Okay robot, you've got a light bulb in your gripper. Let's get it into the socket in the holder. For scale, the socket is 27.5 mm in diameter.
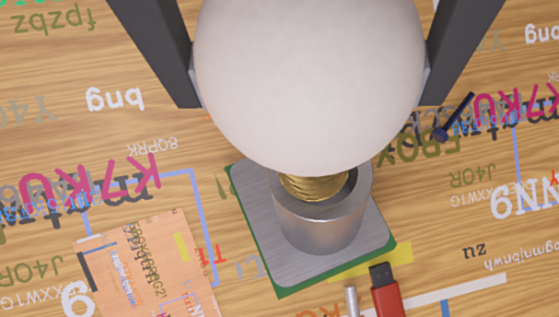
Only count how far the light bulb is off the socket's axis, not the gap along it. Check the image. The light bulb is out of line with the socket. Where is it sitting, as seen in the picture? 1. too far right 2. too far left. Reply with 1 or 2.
2
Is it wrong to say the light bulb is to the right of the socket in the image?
Yes
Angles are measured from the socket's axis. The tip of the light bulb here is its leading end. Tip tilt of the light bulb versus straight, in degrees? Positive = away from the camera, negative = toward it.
+2°
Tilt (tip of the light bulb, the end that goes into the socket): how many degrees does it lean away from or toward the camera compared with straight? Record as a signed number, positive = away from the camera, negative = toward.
2°
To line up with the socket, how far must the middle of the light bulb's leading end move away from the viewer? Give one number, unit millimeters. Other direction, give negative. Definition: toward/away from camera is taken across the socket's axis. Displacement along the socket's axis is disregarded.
1
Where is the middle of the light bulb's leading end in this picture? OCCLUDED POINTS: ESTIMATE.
[313, 170]
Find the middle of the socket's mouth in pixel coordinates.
[321, 171]
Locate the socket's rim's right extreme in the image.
[358, 172]
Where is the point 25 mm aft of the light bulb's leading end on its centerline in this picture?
[312, 134]
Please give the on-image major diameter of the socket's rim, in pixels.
74
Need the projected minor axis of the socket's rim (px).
66
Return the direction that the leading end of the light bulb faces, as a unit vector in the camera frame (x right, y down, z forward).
[-0.01, 0.32, 0.95]
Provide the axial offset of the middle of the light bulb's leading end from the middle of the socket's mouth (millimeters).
3
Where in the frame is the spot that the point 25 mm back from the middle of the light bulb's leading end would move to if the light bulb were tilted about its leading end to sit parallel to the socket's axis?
[312, 132]
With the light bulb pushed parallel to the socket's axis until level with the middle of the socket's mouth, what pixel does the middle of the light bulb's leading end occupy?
[313, 174]
